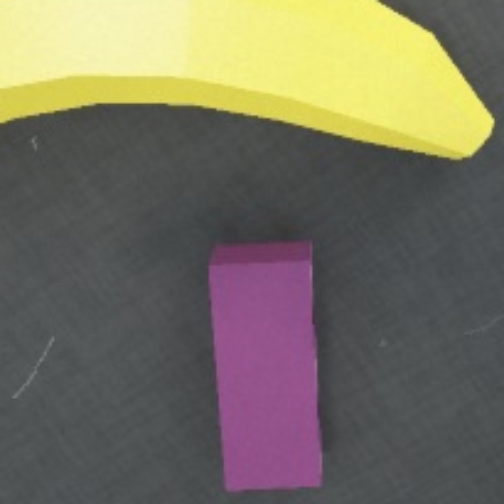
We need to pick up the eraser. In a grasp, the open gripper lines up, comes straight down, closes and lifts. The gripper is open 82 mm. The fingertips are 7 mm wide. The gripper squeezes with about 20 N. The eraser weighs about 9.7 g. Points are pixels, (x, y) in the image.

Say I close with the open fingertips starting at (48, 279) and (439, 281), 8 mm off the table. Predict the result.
It's held firmly, and lifts cleanly.
